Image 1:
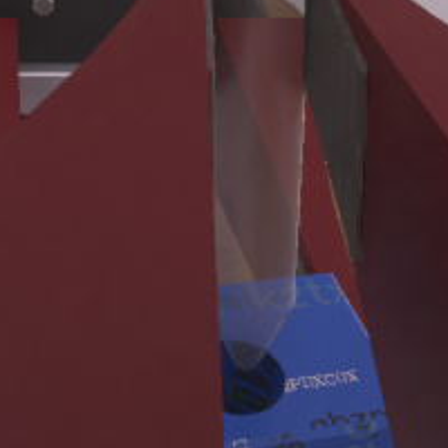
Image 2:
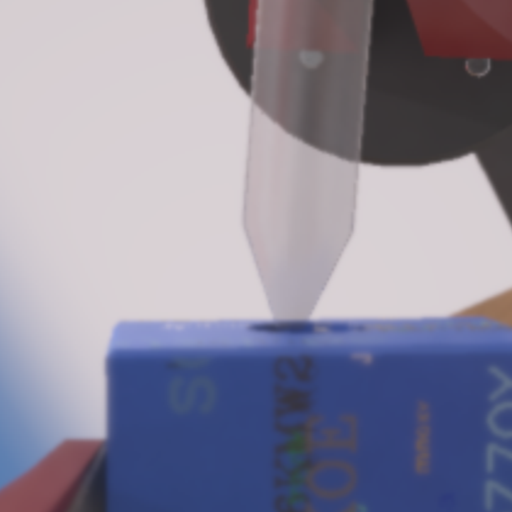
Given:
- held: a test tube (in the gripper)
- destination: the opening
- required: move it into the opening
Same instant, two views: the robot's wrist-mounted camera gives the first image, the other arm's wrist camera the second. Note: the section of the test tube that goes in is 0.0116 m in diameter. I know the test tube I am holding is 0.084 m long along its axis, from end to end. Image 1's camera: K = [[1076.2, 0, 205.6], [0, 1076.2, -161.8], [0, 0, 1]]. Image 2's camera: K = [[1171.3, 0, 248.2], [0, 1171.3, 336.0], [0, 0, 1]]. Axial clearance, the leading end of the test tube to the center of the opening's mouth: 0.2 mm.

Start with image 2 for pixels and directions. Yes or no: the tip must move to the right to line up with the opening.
Yes
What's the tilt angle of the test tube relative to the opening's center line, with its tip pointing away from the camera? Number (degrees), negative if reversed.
-2
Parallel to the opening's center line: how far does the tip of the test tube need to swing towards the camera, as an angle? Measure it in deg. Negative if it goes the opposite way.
-2
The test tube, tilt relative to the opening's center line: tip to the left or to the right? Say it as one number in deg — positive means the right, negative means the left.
-4
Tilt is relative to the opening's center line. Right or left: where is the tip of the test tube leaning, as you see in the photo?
left
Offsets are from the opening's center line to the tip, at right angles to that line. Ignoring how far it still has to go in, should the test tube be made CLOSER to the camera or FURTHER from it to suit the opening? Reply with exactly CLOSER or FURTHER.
FURTHER
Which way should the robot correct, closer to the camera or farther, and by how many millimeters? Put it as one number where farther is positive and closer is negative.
+2 mm
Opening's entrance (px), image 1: [235, 375]
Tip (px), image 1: [245, 361]
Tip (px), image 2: [289, 327]
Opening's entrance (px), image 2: [305, 327]
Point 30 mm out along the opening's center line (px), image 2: [306, 38]
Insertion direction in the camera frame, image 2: [0.00, 0.99, 0.11]
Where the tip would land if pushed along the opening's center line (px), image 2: [289, 329]
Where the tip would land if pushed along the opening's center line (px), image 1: [245, 363]
